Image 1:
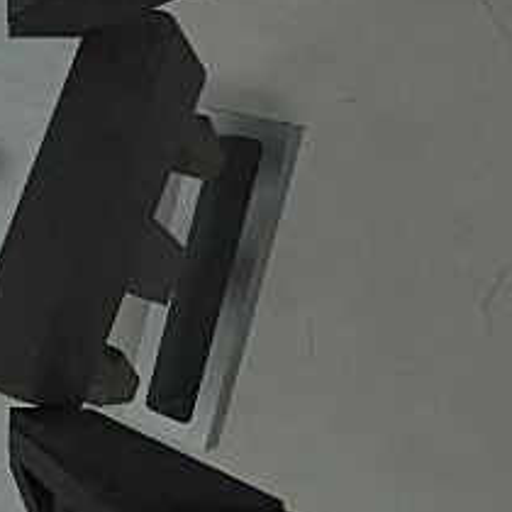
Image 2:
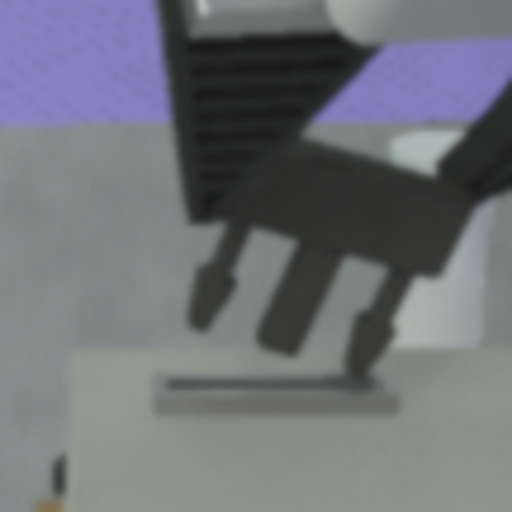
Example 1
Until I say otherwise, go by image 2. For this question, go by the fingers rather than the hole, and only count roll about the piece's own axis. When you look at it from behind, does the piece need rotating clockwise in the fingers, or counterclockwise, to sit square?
counterclockwise
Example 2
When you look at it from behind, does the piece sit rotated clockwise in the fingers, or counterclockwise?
clockwise
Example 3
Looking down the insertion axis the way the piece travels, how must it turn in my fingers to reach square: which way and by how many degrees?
Counterclockwise, 16.2 degrees
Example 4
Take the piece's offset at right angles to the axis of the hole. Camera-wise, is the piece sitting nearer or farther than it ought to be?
farther
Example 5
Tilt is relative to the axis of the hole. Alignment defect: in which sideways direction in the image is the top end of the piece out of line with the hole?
Right
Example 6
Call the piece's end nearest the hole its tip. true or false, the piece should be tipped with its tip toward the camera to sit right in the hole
true
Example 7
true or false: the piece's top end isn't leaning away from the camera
true
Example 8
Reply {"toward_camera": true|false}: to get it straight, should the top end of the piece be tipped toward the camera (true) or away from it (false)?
{"toward_camera": false}
